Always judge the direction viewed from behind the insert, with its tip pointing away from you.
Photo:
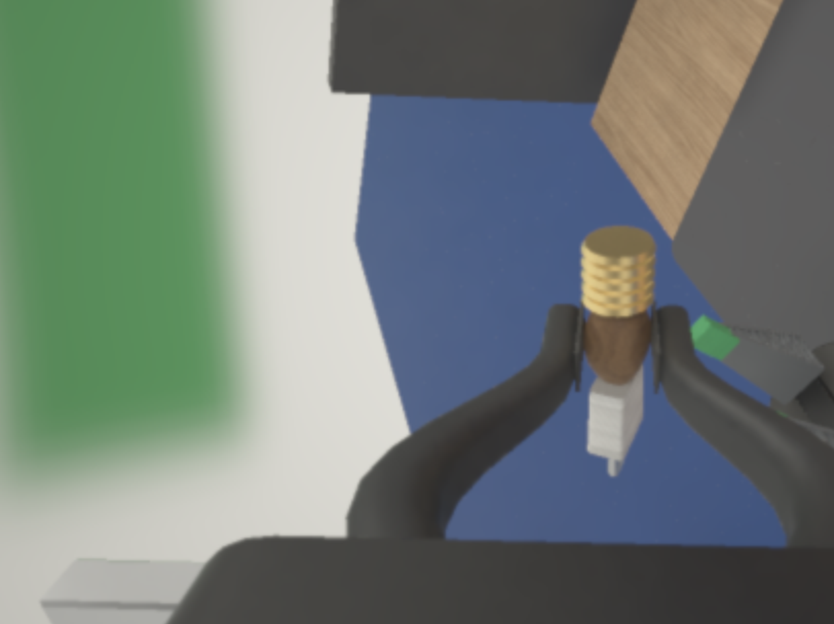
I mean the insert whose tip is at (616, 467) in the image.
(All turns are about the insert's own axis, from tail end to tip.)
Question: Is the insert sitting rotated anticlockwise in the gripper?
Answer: no
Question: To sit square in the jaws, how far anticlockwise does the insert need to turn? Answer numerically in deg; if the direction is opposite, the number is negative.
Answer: +18
